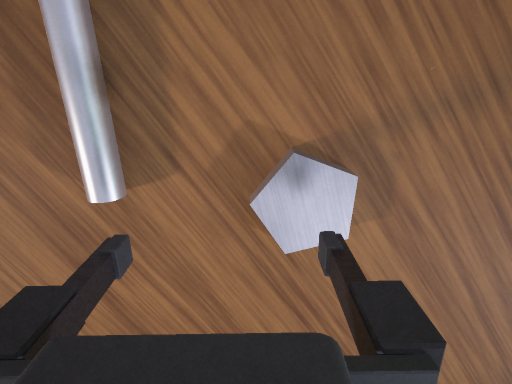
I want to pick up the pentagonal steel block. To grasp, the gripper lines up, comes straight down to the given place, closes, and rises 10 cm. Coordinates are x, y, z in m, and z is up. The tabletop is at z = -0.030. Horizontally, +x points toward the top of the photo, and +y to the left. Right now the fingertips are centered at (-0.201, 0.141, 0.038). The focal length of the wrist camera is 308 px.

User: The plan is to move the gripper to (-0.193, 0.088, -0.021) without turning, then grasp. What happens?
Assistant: It's held firmly, and lifts cleanly.

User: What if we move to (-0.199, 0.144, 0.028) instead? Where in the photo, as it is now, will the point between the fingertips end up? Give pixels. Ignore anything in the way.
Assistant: (221, 233)

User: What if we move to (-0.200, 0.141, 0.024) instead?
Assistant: (227, 233)
